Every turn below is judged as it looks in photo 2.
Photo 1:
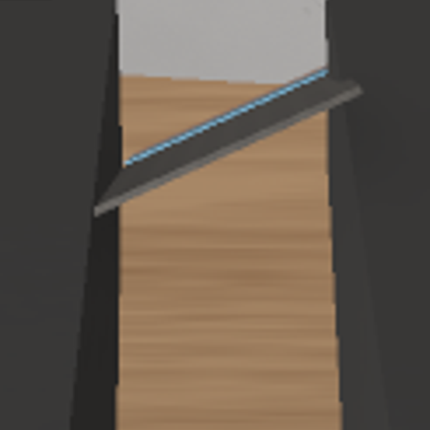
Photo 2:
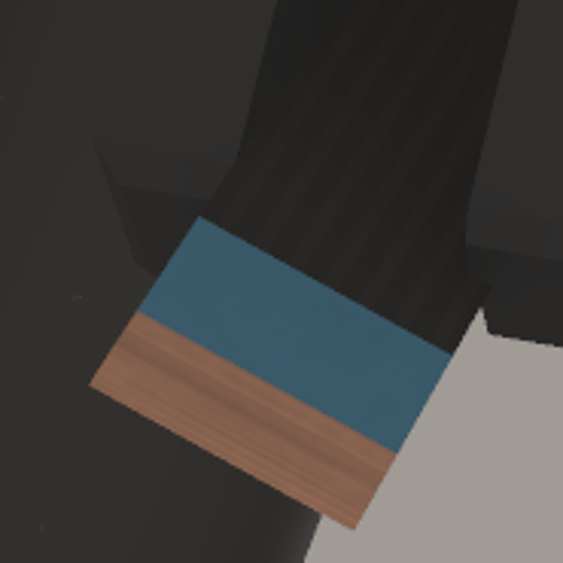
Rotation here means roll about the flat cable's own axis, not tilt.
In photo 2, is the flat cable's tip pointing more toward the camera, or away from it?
Toward
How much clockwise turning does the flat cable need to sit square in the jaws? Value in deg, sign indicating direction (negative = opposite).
-23
